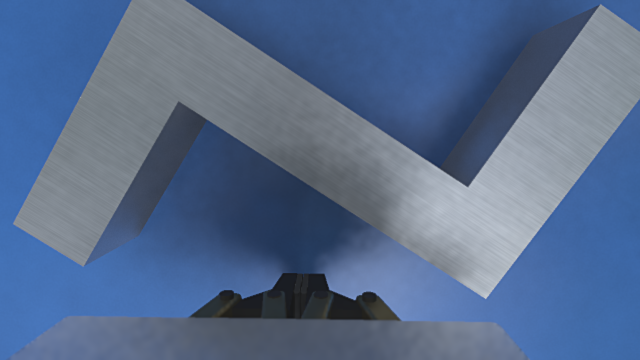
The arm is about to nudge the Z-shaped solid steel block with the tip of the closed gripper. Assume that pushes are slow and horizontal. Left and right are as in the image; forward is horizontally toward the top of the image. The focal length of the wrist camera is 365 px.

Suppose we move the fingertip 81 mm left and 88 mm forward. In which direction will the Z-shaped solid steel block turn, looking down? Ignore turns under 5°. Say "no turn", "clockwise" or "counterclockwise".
clockwise

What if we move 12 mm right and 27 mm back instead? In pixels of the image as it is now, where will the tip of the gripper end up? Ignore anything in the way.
[333, 358]

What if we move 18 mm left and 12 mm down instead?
[262, 278]
